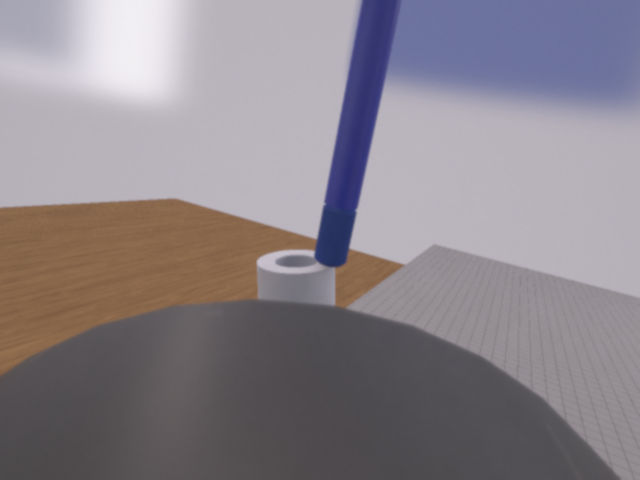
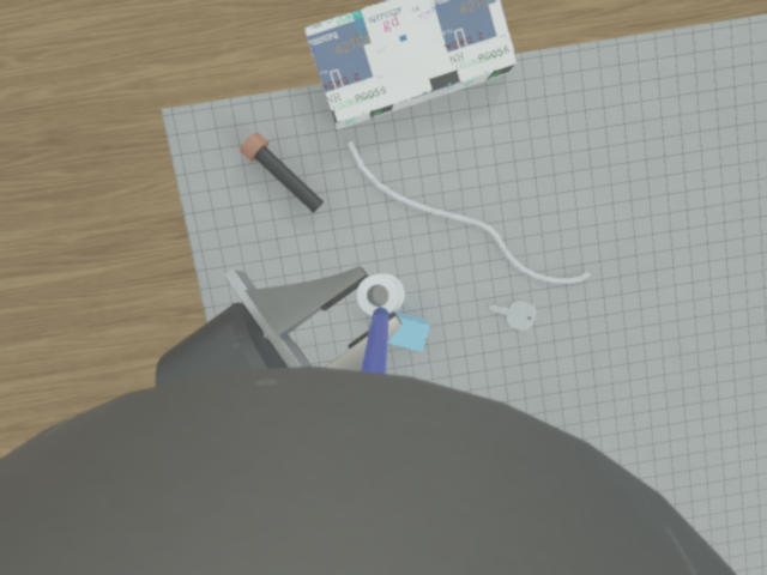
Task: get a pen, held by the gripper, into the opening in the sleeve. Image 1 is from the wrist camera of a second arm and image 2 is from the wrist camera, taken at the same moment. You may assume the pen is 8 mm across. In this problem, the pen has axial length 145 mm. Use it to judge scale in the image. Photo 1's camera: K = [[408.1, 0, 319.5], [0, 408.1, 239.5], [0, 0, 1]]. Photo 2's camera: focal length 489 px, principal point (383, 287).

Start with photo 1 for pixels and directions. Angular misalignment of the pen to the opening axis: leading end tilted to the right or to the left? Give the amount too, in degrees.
10.1 deg left
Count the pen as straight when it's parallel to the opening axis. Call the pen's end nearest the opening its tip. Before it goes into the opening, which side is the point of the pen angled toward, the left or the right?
It's angled toward the left.
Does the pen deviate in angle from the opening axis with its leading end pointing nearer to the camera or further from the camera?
further
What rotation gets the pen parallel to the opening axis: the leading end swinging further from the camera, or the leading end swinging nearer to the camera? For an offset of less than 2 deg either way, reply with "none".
nearer
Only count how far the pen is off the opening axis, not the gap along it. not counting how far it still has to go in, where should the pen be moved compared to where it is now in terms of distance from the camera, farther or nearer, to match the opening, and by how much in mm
farther, 4.0 mm
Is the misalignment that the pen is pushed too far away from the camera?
No
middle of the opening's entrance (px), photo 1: (296, 260)
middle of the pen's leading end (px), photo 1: (329, 262)
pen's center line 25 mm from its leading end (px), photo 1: (349, 159)
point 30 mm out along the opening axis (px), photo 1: (294, 137)
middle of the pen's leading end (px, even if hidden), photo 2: (380, 314)
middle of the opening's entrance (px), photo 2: (377, 295)
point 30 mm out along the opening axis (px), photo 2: (370, 297)
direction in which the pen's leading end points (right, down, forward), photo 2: [0.02, -0.18, 0.98]
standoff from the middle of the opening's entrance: 0.7 mm
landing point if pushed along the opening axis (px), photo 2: (381, 314)
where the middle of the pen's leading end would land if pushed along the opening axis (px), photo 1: (329, 265)
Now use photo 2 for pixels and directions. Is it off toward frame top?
No
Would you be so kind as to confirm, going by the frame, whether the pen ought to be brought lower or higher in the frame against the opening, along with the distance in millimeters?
Higher, 8.9 mm
